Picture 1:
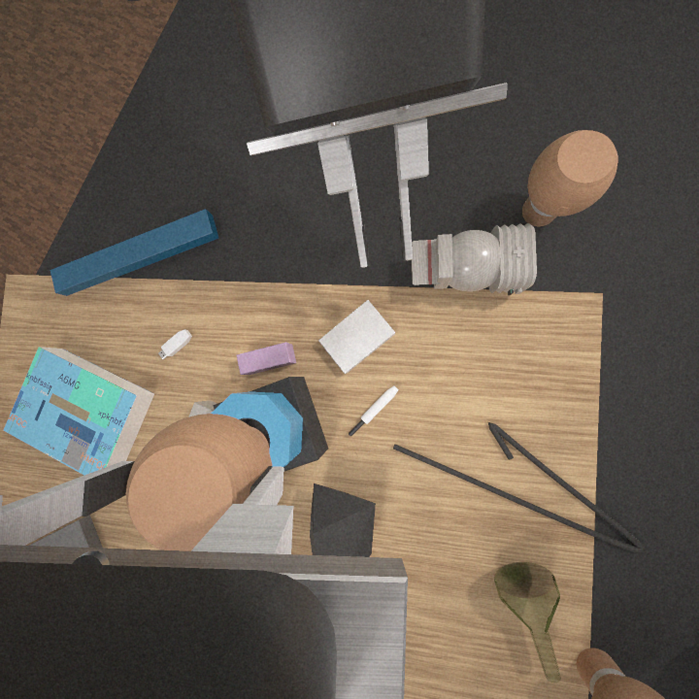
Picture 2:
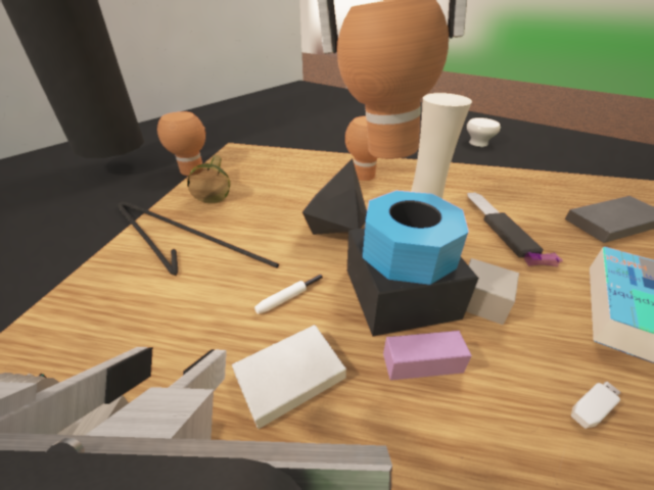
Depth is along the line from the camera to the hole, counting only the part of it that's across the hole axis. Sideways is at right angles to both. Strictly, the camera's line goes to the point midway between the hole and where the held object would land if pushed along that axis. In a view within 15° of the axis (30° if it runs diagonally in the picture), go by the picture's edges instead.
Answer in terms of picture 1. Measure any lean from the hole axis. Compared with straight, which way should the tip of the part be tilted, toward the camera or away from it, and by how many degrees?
Toward the camera, 7.4°
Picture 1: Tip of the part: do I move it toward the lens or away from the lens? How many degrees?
Toward the lens, 7.4°
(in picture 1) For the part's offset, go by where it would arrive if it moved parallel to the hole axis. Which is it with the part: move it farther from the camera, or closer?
Move it farther from the camera, 19.2 mm.
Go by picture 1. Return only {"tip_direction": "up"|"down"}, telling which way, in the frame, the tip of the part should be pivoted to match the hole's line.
{"tip_direction": "down"}
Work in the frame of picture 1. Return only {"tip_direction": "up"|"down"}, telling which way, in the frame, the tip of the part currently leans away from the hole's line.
{"tip_direction": "up"}
